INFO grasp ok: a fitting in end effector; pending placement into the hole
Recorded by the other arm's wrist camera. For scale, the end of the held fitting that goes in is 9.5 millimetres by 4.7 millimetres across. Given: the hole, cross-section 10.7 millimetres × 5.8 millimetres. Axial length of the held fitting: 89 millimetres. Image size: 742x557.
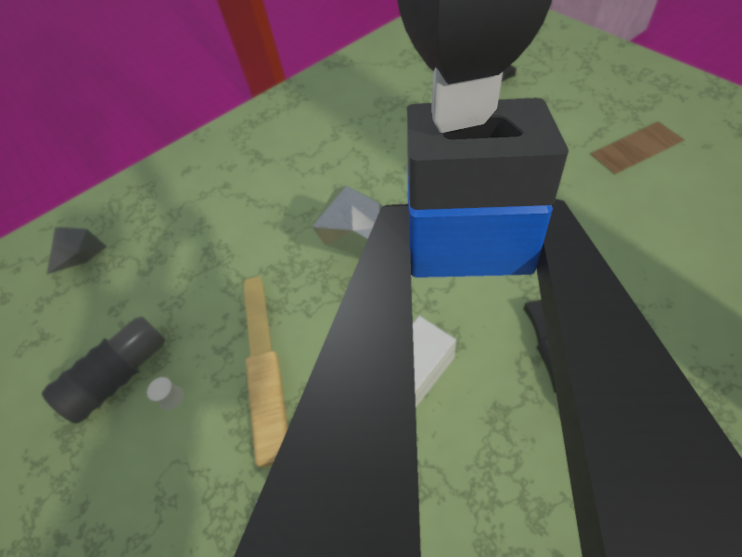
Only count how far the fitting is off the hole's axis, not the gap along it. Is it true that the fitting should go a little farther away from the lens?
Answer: Yes

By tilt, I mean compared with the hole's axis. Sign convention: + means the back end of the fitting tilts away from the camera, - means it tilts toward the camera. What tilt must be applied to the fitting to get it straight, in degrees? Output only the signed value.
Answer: -2

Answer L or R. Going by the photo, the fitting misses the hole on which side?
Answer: L

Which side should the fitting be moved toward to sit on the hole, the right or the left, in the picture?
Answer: right

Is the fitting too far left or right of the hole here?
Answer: left

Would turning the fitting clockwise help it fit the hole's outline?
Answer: Yes.

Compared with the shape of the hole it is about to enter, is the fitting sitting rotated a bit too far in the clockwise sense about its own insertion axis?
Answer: No
